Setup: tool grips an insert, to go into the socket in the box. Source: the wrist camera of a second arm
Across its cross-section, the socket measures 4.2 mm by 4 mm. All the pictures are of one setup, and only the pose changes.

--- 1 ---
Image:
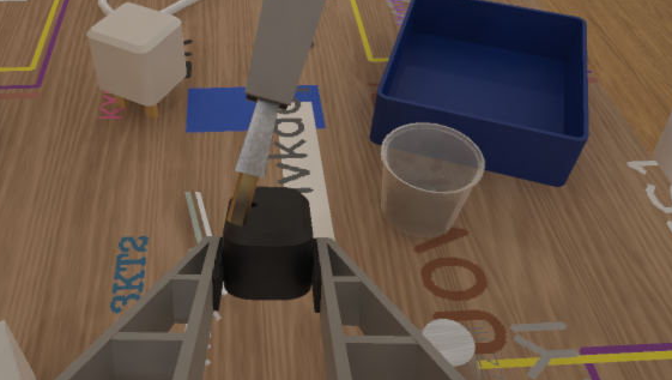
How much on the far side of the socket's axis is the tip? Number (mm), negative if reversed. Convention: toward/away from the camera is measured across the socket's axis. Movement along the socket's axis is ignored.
-31.0
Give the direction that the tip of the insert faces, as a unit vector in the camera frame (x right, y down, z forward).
[-0.26, 0.97, 0.03]

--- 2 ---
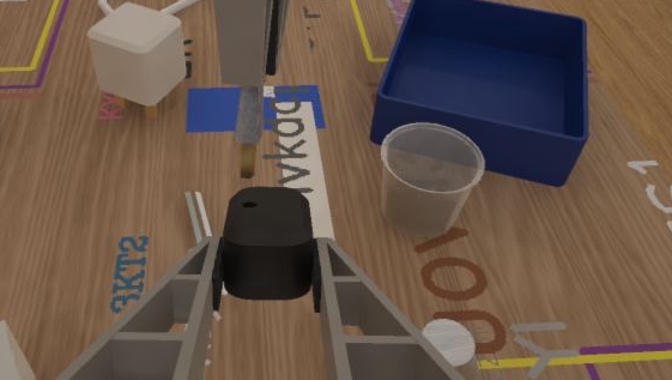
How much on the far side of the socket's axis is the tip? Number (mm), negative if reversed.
0.7
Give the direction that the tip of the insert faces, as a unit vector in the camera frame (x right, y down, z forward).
[-0.08, 0.94, 0.34]

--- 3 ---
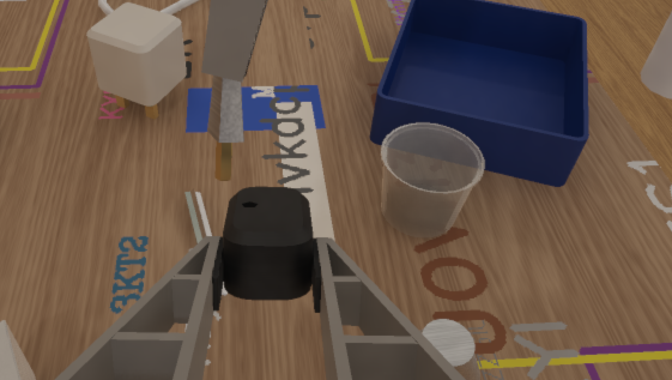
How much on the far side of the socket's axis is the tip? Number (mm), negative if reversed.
-6.5
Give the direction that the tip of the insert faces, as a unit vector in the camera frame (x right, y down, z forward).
[-0.05, 0.96, 0.29]

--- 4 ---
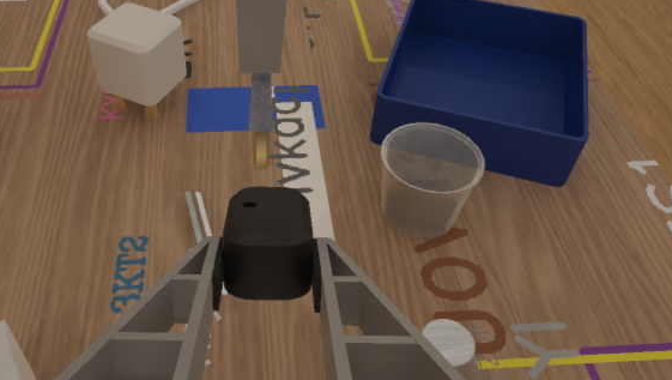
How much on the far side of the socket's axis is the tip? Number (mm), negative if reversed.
-0.1
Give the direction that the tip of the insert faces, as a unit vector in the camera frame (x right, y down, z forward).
[-0.01, 0.95, 0.32]

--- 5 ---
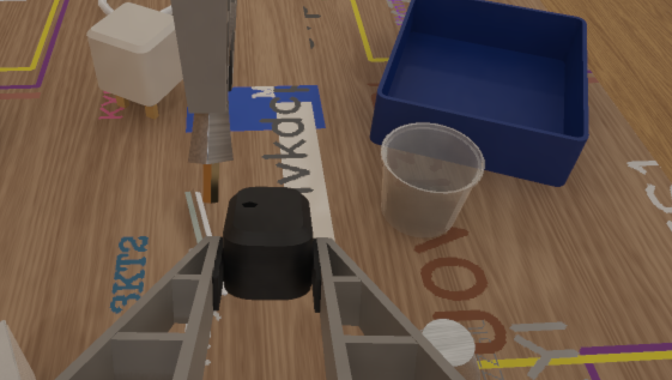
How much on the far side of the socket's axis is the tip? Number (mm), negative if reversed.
1.0
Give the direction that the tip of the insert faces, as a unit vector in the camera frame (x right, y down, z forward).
[-0.03, 0.99, 0.13]

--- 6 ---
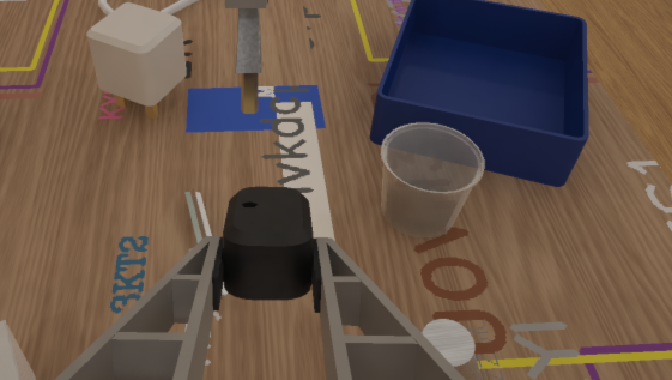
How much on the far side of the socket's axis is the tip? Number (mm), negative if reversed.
0.0
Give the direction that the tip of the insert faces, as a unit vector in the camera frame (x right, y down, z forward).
[-0.01, 0.95, 0.32]

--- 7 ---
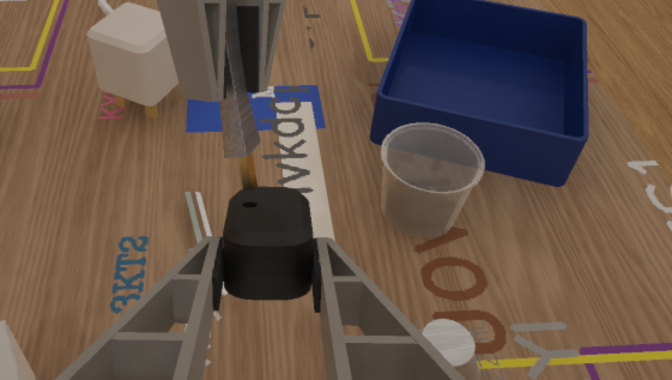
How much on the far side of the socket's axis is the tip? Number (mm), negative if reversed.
3.9
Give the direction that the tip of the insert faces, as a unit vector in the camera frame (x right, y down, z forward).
[0.15, 0.93, 0.33]

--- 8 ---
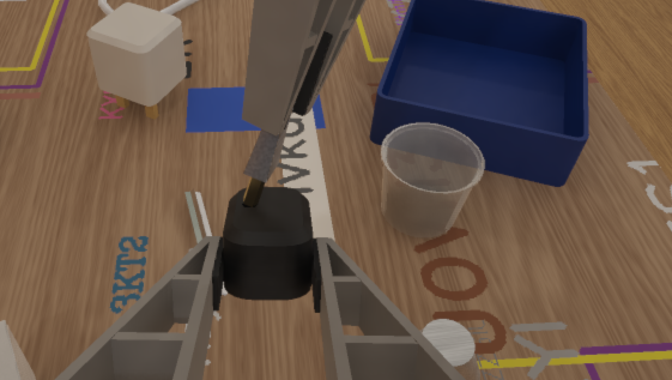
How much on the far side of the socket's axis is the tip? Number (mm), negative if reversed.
-1.1
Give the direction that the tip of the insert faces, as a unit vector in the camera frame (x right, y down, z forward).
[-0.29, 0.83, 0.48]
